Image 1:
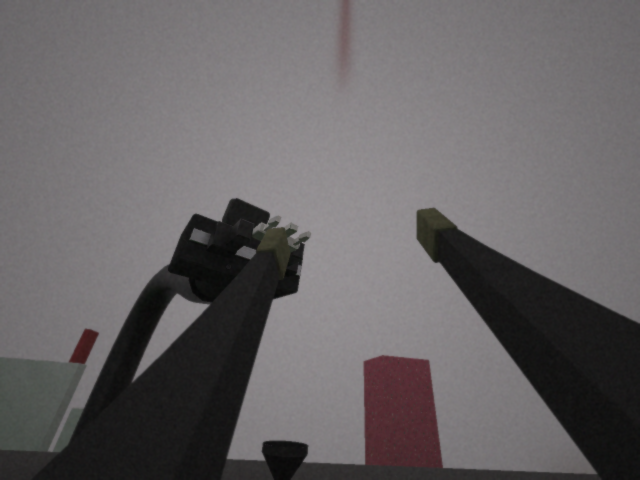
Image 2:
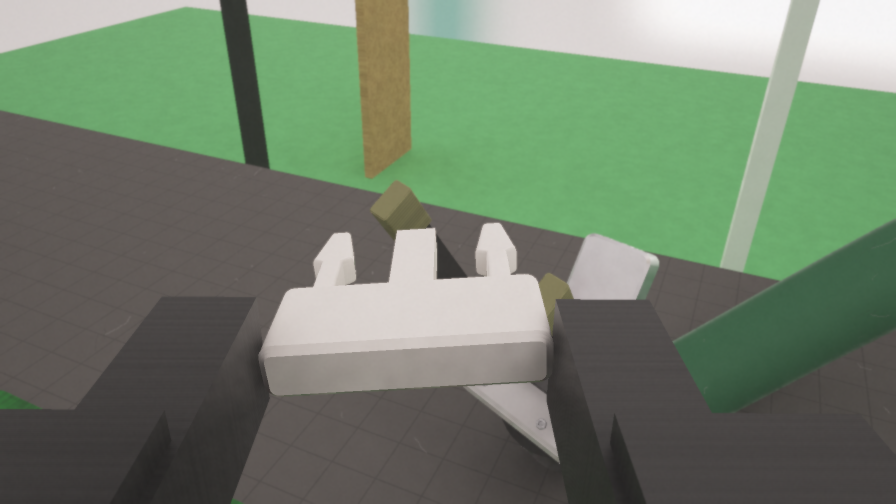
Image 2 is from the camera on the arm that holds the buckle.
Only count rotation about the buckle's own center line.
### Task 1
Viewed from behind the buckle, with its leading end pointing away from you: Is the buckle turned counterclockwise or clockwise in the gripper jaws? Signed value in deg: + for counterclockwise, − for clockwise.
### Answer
4
